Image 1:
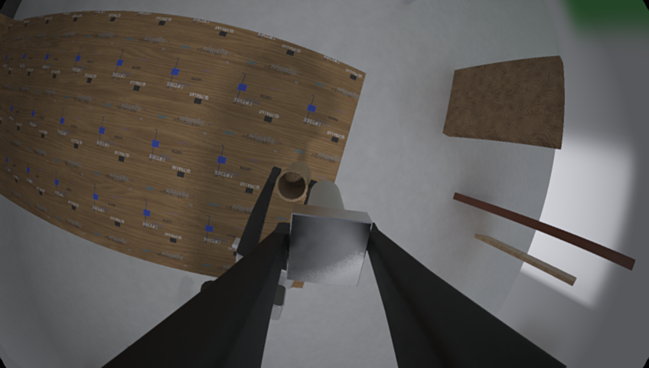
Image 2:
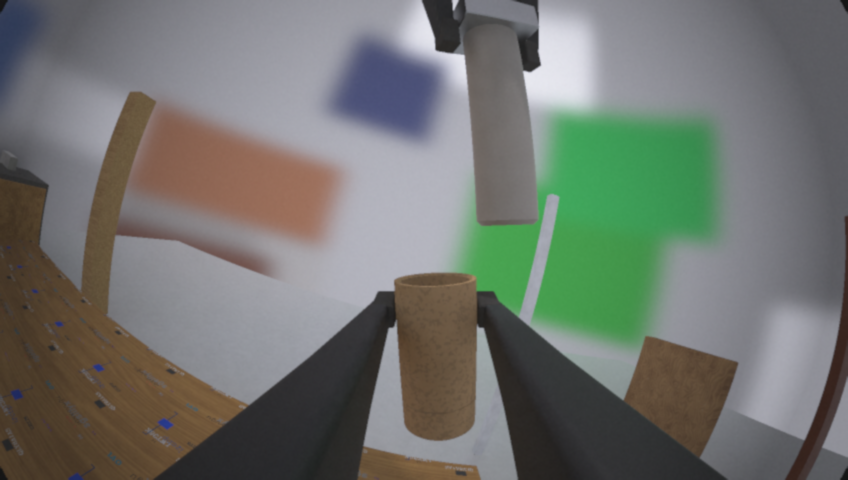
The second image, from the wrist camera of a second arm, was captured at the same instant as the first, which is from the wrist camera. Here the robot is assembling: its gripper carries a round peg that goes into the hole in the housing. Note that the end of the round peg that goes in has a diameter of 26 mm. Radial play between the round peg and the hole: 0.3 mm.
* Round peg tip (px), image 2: [507, 225]
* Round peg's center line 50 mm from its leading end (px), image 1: [325, 214]
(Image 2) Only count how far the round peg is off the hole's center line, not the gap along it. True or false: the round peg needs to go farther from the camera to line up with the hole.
False
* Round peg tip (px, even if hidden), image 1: [325, 194]
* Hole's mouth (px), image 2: [435, 278]
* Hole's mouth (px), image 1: [291, 186]
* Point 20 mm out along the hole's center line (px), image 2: [433, 226]
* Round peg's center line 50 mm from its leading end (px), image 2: [499, 110]
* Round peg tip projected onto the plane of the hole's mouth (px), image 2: [508, 271]
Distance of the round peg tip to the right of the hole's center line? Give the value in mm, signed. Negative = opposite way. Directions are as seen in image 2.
29.5
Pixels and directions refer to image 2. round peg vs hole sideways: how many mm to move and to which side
29.5 mm, left
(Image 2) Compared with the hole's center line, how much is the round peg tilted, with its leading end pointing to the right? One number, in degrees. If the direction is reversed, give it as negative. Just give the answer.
0.0
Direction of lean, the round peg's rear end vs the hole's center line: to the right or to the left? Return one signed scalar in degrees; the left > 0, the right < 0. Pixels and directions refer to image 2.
0.0
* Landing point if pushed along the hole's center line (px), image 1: [325, 188]
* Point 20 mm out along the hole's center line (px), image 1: [288, 191]
